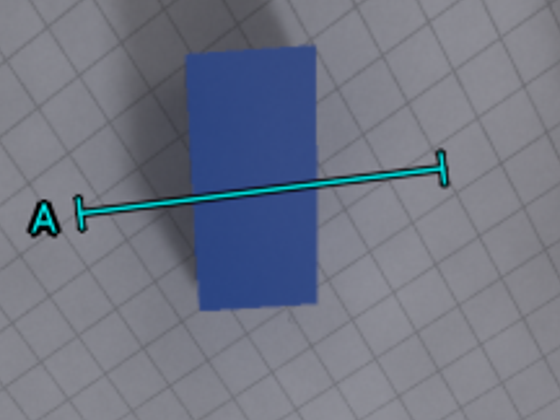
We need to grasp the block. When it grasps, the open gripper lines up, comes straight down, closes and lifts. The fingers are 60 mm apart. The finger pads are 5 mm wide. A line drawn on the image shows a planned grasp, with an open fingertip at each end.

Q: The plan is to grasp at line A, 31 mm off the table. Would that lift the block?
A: No
